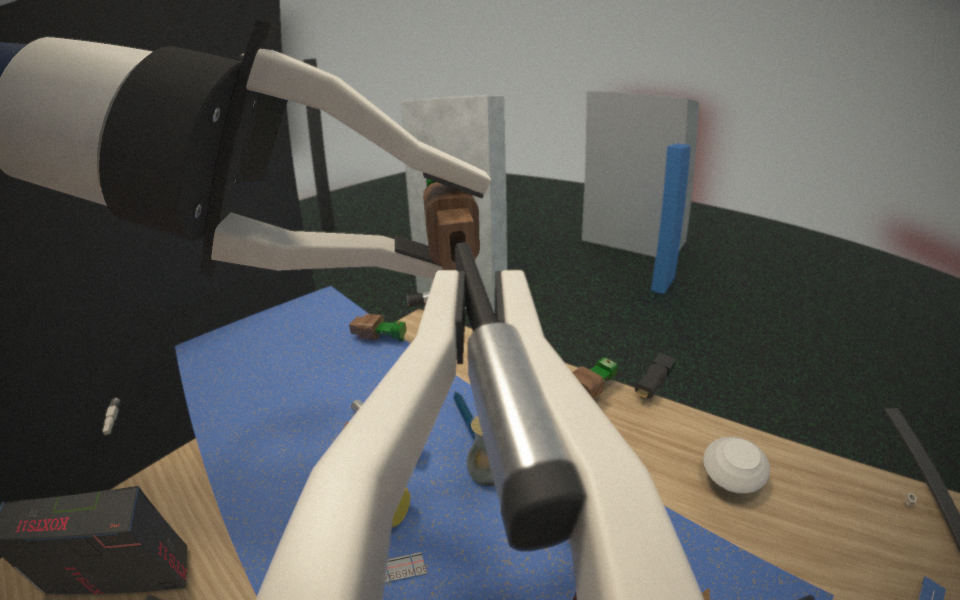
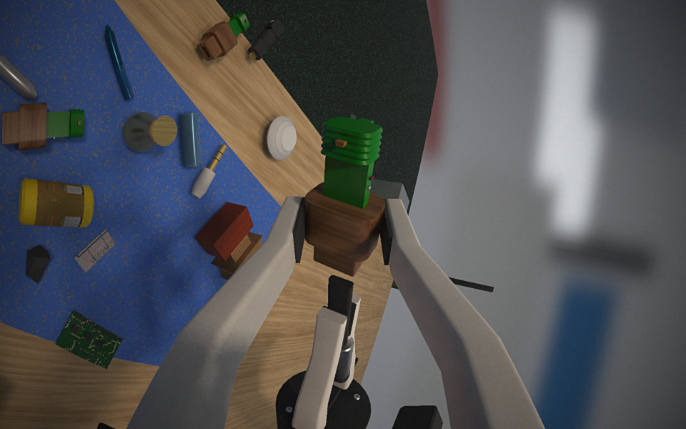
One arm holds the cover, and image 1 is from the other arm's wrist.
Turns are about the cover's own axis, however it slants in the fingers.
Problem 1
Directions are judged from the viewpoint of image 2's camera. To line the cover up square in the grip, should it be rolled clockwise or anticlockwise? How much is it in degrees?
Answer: 26.2° anticlockwise
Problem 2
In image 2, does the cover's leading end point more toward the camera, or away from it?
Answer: Away
